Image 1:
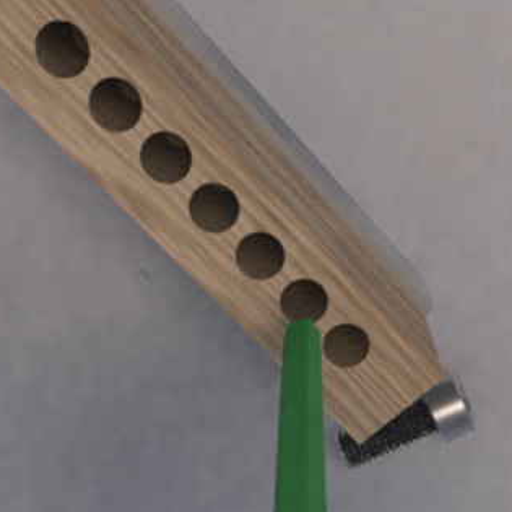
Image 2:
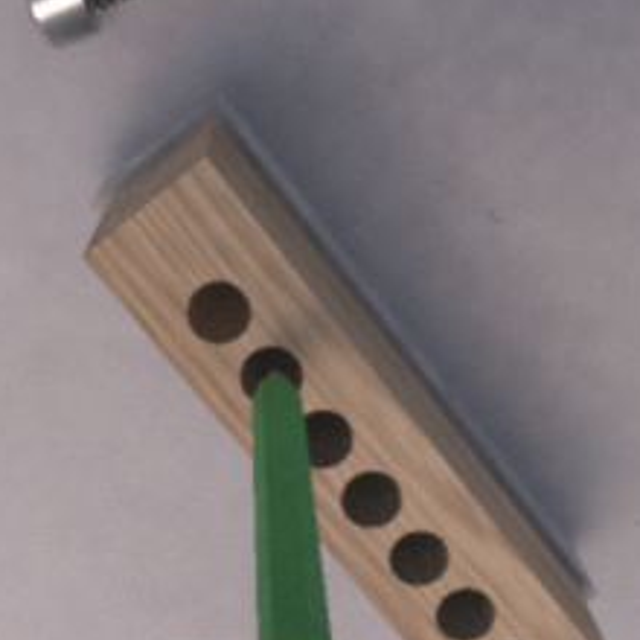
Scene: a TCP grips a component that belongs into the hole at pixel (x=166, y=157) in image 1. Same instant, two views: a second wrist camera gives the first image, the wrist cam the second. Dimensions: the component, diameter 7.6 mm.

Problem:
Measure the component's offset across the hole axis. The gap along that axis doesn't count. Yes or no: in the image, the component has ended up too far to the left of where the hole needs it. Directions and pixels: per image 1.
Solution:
No

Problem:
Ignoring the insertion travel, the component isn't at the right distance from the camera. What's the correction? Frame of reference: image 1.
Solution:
Bring it closer to the camera.

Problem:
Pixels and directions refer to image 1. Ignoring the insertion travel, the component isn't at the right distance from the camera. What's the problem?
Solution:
It's too far from the camera.
